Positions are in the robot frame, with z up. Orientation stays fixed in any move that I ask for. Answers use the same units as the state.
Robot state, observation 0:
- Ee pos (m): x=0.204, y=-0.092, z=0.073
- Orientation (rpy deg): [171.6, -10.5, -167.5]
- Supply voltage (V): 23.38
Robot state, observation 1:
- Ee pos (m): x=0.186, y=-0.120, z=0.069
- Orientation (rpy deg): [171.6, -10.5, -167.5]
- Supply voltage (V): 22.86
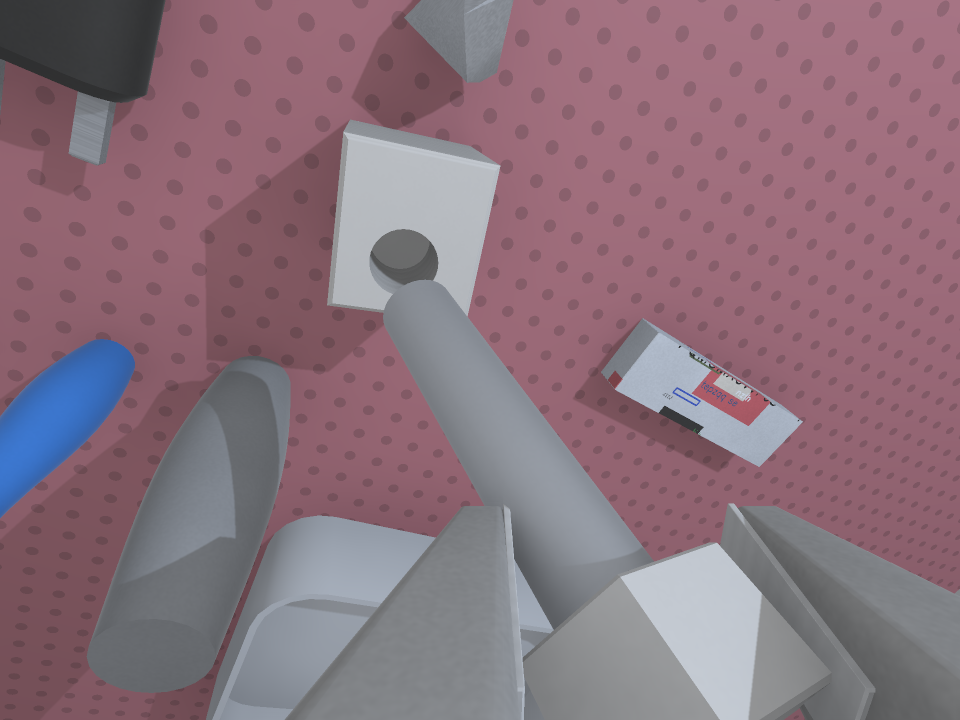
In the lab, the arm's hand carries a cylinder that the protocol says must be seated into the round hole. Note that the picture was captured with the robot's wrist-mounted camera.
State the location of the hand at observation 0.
x=0.204, y=-0.092, z=0.073
